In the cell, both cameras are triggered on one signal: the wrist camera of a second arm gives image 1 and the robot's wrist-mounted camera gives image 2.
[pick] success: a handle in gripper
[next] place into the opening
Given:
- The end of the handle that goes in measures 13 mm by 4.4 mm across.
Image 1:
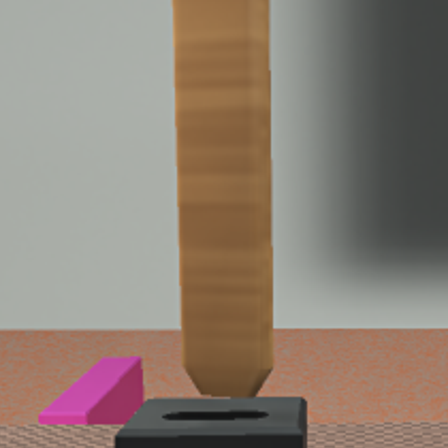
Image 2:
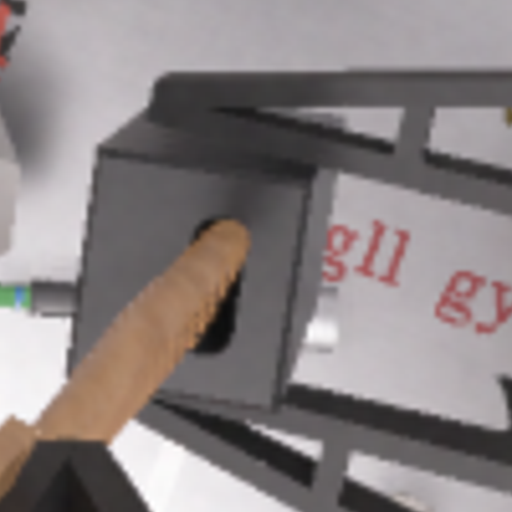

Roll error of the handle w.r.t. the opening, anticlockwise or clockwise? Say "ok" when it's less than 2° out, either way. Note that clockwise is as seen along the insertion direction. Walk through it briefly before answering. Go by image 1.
Across its leading end, its midline runs from (201, 394) to (254, 397)
Matched to the opening, that would run from (198, 395) to (257, 395)
So it's rolled about 20° clockwise
=> clockwise
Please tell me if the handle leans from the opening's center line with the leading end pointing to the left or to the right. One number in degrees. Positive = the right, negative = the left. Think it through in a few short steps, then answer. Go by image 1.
Leading end at (228, 395)
30 mm back along its center line: (223, 167)
If it were straight, that would be at (220, 166)
The difference has a component of 3.4 px to the right
At about 7.87 px/mm, that's 3.4 / 7.87 = 0.4 mm
Its rear end leans asin(0.4 / 30) = 1° that way, so its leading end points to the left
=> -1
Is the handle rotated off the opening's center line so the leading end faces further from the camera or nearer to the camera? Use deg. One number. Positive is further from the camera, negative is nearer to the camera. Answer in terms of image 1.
-2
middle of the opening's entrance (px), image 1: (215, 415)
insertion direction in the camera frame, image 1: [0.00, 0.98, 0.20]
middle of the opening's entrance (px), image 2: (212, 286)
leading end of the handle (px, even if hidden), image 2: (212, 274)
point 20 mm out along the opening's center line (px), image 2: (188, 326)
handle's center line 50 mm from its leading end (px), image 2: (119, 375)
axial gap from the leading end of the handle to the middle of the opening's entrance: 2.7 mm
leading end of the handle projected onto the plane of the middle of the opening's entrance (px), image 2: (215, 269)
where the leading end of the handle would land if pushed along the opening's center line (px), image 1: (228, 415)
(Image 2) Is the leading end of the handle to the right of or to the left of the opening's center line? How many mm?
right, 0.3 mm
